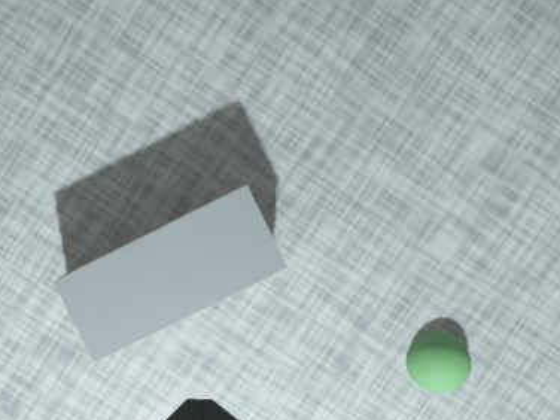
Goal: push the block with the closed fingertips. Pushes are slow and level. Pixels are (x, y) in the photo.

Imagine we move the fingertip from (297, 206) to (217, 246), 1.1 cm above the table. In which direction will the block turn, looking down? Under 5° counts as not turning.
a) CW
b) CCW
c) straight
c
